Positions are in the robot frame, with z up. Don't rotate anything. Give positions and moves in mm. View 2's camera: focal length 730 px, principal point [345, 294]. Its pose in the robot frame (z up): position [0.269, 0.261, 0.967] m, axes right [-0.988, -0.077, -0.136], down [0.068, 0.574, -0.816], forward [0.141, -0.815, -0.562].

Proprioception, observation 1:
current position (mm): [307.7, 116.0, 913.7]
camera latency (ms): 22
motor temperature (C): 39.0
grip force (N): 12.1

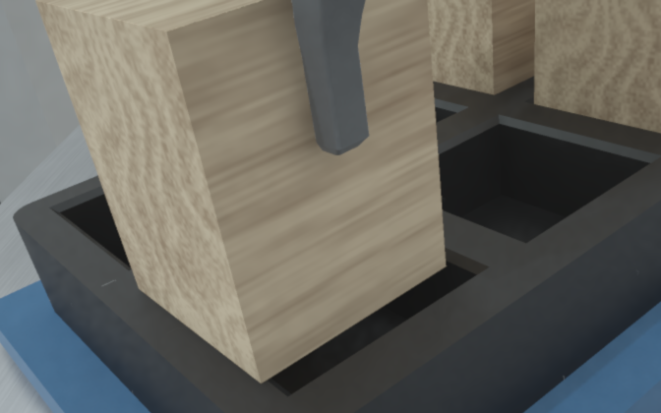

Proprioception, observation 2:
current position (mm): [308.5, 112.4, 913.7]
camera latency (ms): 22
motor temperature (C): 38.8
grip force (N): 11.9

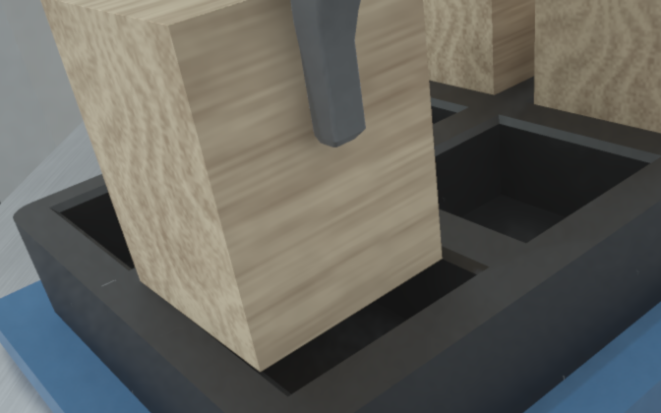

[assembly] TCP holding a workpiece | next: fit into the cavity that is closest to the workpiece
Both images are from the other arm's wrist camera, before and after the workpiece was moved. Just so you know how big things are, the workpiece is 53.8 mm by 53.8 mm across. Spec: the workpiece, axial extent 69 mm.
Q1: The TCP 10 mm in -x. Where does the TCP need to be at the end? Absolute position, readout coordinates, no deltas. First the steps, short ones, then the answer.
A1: Now at [308.5, 112.4, 913.7]
Move by [-10.0, 0.0, 0.0]
x: 308.5 - 10.0 = 298.5
y: 112.4 + 0.0 = 112.4
z: 913.7 + 0.0 = 913.7
Final answer: [298.5, 112.4, 913.7]
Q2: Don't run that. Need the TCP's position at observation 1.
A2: [307.7, 116.0, 913.7]
